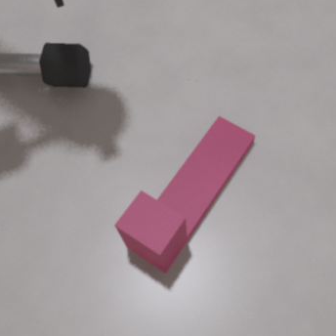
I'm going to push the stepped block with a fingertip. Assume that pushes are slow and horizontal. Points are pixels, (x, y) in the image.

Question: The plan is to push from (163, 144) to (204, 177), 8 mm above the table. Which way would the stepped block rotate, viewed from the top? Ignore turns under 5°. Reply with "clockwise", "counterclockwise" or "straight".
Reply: clockwise
